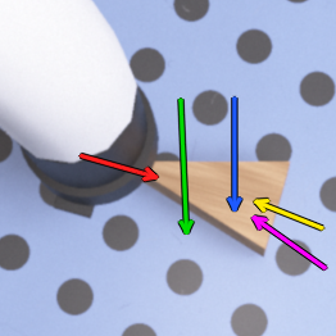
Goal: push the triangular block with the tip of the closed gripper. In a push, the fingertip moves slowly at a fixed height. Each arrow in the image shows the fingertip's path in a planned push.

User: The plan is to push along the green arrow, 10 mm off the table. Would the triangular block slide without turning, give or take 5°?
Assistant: No
